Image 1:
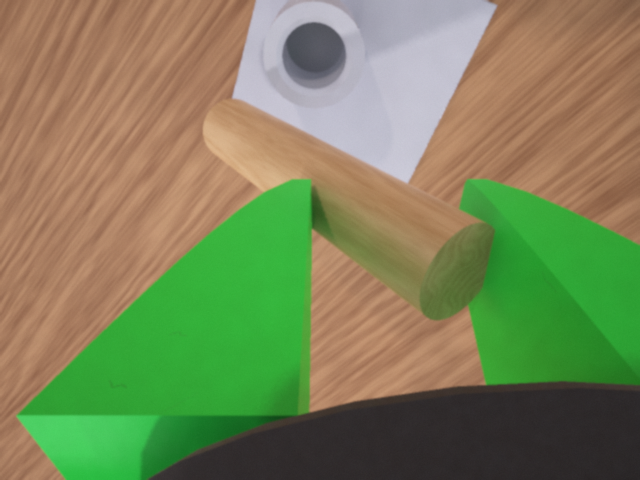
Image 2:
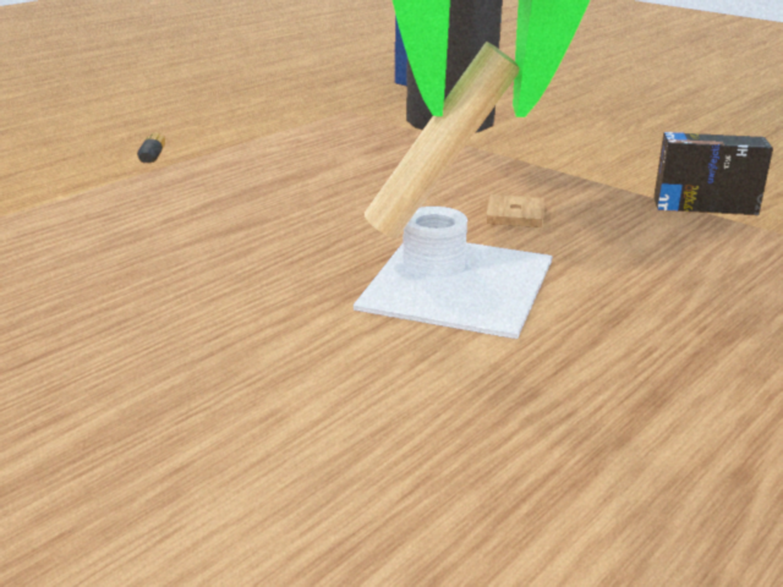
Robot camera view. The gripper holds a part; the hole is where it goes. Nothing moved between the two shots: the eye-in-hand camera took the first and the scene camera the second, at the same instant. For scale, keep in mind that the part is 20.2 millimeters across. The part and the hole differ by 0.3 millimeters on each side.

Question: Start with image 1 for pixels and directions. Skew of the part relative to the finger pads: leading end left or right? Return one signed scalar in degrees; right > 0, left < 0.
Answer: -34
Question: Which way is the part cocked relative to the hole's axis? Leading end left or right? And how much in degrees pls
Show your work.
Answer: Leading end at [231, 129]
50 mm back along its center line: [313, 180]
If it were straight, that would be at [199, 202]
The difference has a component of 103.1 px right
At about 4.03 px/mm, that's 103.1 / 4.03 = 25.6 mm
Its tail end leans asin(25.6 / 50) = 31° that way, so its leading end points left
Final answer: Left, 31 degrees
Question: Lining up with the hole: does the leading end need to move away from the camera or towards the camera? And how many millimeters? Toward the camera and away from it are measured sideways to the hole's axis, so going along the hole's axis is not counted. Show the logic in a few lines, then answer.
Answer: Image 1: leading end at [231, 129], hole at [314, 58]
Image 2: leading end at [381, 224], hole at [435, 218]
Let g be the gap along the axis, d the offset away from image 1's camera, and s the offset to the right in image 1
s ≈ -18.8 mm
In image 1 it looks 23.9 mm out along the axis: 0.22 g + 0.94 d + 0.27 s = 23.9
In image 2 it looks -3.8 mm out along the axis: 0.92 g - 0.38 d - 0.11 s = -3.8
Solving: g = 5.8 mm, d = 29.5 mm
Final answer: Towards, 29.5 mm
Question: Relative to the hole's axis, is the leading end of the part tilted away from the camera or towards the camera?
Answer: Away
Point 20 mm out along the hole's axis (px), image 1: [313, 74]
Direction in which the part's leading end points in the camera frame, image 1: [-0.56, -0.42, 0.71]
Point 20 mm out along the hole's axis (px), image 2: [436, 182]
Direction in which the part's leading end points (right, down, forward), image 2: [-0.57, 0.75, 0.35]
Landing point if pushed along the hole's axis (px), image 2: [381, 235]
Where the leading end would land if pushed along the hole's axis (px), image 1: [234, 123]
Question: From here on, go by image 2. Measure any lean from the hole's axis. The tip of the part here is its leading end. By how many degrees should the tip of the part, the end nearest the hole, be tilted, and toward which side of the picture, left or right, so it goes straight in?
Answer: 34° to the right
